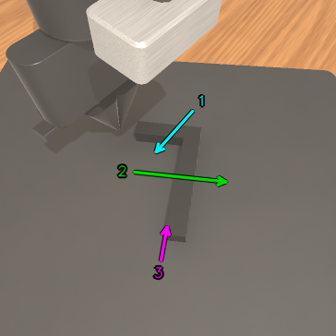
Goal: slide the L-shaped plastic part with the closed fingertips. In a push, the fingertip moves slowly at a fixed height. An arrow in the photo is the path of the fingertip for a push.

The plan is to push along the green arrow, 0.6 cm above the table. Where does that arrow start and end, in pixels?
From (134, 172) to (225, 181)

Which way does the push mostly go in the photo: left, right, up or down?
right

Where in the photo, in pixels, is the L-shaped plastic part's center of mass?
(178, 164)

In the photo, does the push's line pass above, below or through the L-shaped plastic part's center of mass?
Below it

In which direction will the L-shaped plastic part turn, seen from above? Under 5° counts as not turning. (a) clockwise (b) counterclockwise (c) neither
b
